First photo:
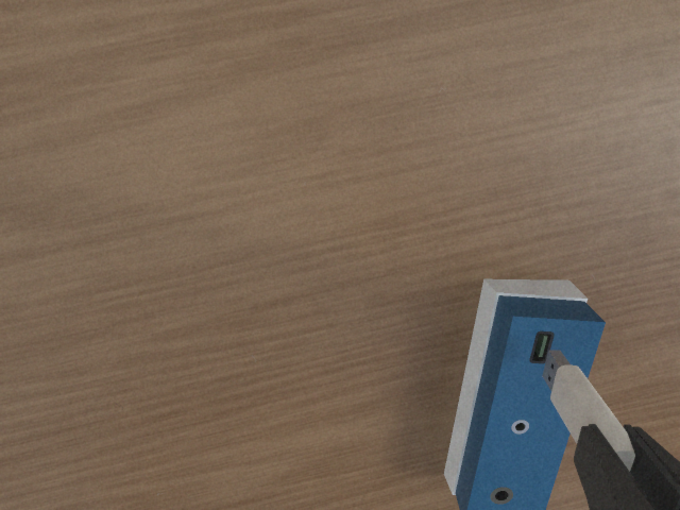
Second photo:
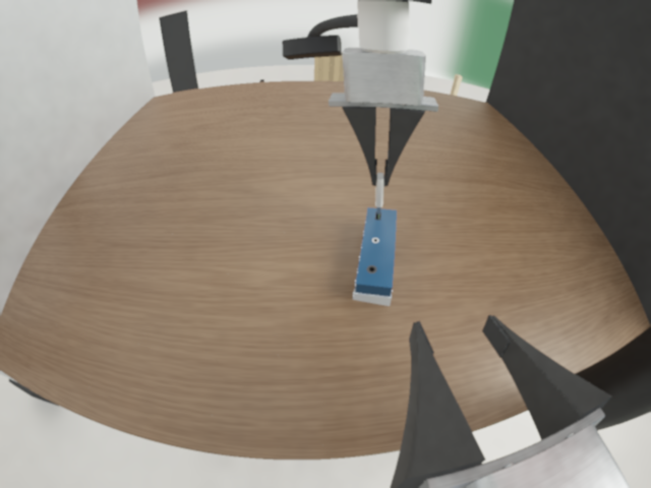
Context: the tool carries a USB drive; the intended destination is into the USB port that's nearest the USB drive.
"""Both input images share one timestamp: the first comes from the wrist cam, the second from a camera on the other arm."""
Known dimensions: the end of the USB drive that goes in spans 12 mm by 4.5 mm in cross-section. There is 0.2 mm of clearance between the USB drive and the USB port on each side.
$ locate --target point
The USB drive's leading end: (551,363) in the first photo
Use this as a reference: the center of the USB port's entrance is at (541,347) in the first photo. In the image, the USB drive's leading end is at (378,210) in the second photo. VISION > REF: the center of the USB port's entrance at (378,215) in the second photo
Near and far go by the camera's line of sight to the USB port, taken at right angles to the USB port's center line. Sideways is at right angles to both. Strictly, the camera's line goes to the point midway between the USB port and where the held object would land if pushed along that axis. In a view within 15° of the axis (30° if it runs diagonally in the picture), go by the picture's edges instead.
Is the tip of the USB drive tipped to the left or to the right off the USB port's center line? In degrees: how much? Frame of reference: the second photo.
Right, 0.6 degrees
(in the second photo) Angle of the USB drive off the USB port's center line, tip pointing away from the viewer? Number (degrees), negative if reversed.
1.0
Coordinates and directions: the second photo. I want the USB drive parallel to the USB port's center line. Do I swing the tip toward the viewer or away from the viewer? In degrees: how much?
Toward, 1.0 degrees
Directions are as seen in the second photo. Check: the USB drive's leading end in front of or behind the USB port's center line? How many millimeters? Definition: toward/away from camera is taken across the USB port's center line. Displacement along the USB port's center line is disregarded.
In front, 1 mm
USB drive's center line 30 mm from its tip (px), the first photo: (587,419)
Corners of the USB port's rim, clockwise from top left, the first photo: (539,333), (551,334), (544,361), (532,360)
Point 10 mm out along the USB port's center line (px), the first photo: (552,362)
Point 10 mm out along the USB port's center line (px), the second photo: (378,209)
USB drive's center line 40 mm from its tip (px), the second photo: (380,183)
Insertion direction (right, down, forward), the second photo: [0.08, 0.66, 0.74]
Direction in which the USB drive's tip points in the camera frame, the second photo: [0.10, 0.65, 0.75]
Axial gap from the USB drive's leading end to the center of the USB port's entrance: 9 mm
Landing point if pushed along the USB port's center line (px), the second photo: (378,216)
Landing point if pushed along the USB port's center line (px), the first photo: (541,349)
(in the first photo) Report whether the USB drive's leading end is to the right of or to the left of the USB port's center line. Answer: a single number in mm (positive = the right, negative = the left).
0
